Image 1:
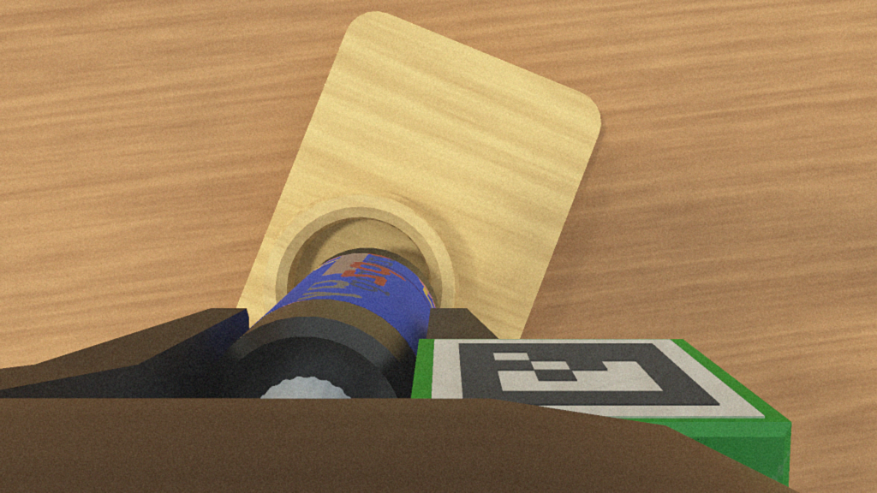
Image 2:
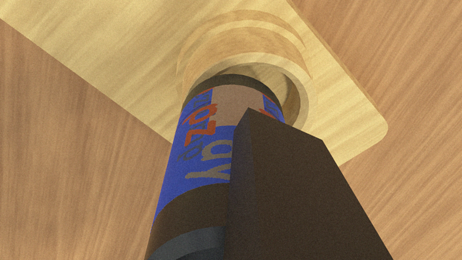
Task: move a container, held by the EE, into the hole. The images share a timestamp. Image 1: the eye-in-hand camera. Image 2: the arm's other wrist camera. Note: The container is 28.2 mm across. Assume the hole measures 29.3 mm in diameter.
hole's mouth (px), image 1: [359, 289]
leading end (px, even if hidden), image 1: [369, 316]
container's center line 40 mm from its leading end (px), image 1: [334, 380]
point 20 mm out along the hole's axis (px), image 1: [354, 296]
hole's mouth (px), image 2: [250, 113]
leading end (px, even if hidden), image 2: [231, 118]
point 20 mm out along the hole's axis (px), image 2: [259, 162]
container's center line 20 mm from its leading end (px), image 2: [231, 158]
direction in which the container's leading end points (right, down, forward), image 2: [0.01, -0.50, 0.87]
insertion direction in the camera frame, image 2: [-0.08, -0.63, 0.78]
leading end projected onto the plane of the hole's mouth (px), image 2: [231, 113]
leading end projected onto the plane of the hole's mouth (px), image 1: [369, 315]
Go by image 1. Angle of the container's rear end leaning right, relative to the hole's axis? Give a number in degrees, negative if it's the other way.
-5.8
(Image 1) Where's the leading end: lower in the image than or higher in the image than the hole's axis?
lower
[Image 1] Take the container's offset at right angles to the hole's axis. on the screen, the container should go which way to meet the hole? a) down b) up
b
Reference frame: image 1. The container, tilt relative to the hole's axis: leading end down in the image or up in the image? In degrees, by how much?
up, 8.6°
